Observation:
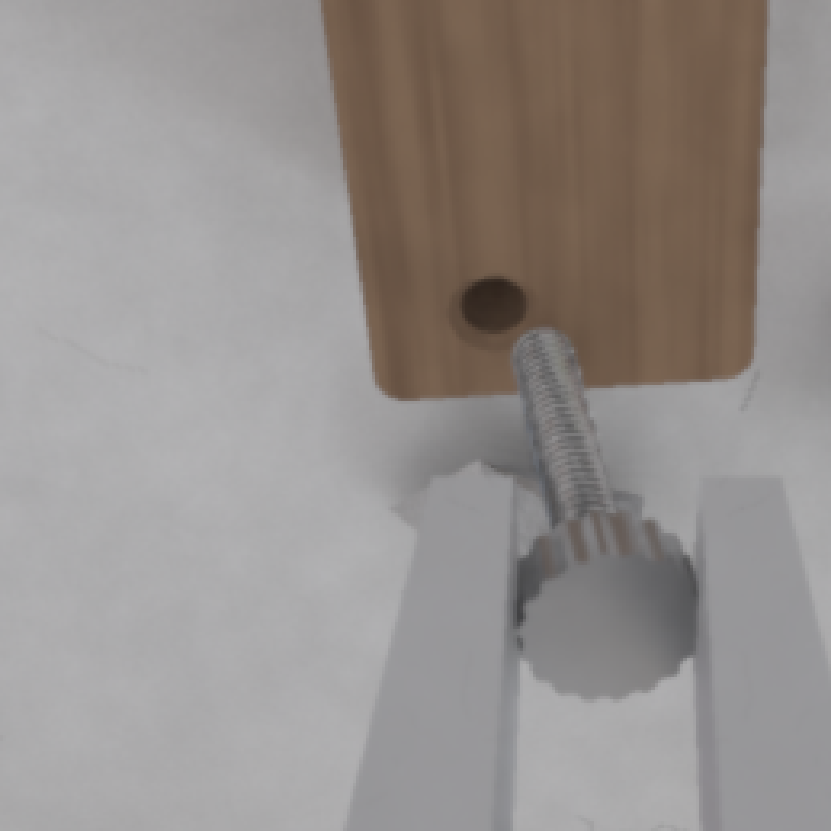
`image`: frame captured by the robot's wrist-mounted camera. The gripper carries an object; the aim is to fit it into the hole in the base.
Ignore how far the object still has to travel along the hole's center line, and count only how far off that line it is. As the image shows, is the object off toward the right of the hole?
Yes
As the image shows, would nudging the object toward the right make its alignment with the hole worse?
Yes
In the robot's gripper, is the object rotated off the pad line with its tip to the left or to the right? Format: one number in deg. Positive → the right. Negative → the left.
-9
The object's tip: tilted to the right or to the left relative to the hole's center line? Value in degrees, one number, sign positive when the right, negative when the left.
-5
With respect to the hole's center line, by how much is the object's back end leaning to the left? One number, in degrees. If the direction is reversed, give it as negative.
-5
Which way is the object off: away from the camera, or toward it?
away
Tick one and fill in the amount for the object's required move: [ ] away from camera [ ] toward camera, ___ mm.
Toward camera, 4.6 mm
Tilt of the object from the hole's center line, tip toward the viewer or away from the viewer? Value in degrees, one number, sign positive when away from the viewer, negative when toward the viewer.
5
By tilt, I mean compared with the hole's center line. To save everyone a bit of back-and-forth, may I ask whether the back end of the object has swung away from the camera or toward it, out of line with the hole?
Toward
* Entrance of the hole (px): [494, 312]
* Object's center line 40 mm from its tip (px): [608, 614]
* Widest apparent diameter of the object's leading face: 60 px
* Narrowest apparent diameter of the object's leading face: 52 px
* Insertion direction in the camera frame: [-0.08, -0.65, 0.76]
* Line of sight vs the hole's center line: 34 deg
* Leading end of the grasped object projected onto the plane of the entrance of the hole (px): [541, 350]
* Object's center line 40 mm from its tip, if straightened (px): [566, 653]
